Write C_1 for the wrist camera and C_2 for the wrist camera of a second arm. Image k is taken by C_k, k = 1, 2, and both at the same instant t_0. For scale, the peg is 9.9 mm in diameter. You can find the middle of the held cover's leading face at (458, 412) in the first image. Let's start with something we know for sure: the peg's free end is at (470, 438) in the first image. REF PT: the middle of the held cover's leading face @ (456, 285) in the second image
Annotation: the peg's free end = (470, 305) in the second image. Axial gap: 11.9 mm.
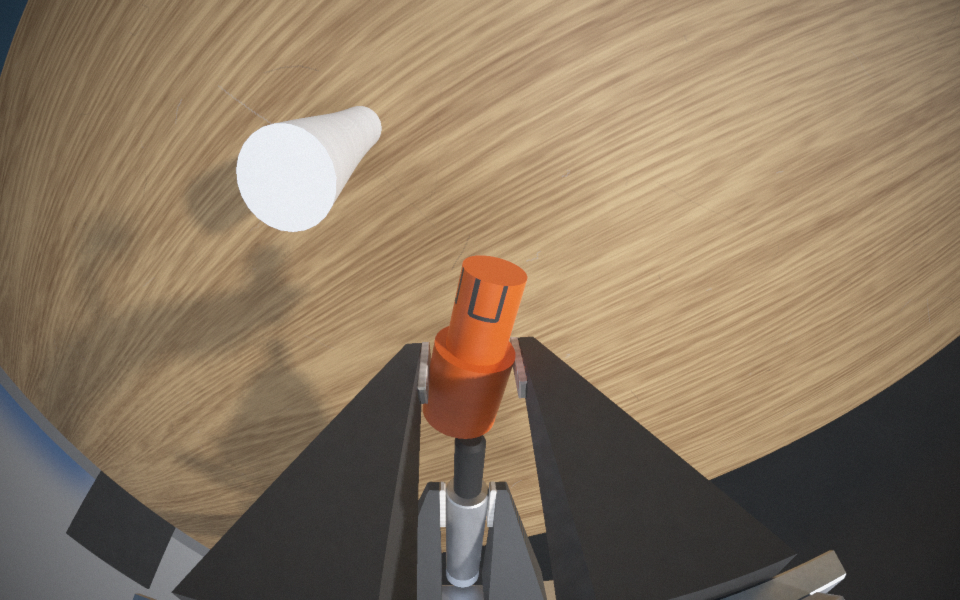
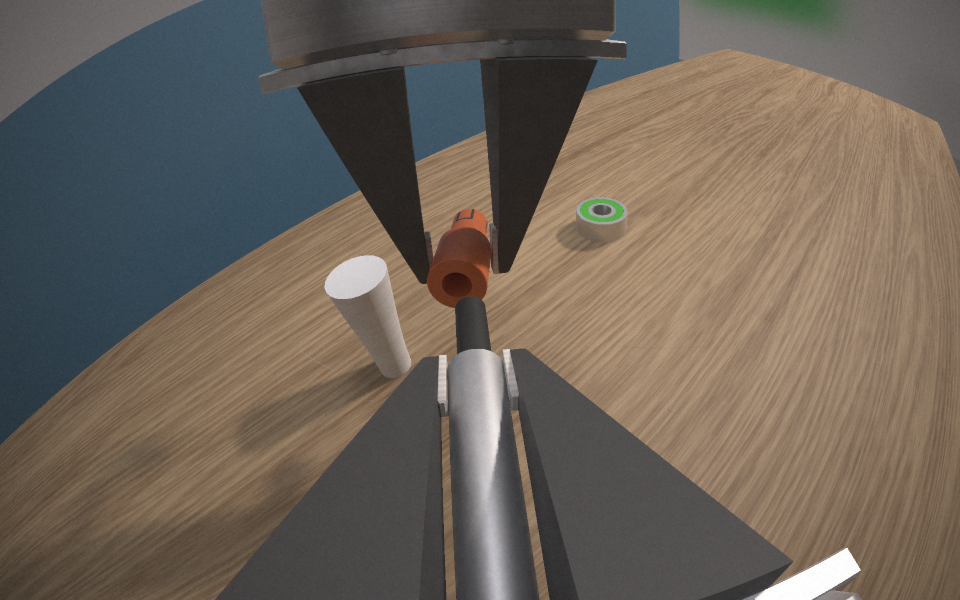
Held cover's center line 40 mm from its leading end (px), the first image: (489, 292)
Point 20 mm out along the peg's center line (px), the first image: (473, 390)
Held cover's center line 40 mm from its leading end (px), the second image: (468, 231)
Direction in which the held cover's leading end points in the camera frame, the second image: [-0.08, 0.61, -0.79]
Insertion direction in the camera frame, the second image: [0.07, 0.60, -0.80]
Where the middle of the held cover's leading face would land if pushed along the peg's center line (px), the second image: (457, 305)
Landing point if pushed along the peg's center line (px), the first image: (457, 439)
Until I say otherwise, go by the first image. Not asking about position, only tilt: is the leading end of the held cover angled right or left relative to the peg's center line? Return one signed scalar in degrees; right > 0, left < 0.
-9
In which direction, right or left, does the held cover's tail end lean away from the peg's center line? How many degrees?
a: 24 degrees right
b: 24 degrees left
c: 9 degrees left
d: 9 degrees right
d
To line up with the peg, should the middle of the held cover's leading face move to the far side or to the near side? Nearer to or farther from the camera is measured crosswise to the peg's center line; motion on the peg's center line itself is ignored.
Far side
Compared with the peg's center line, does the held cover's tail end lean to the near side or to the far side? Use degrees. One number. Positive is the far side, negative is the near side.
0
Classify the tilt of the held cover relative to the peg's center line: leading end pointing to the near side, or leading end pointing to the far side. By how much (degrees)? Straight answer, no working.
0 degrees
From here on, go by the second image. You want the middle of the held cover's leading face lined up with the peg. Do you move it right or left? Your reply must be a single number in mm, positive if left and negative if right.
-4.0
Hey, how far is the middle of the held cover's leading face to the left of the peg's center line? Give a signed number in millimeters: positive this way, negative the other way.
4.0
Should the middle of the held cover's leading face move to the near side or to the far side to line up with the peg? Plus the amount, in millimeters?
Far side, 0.3 mm
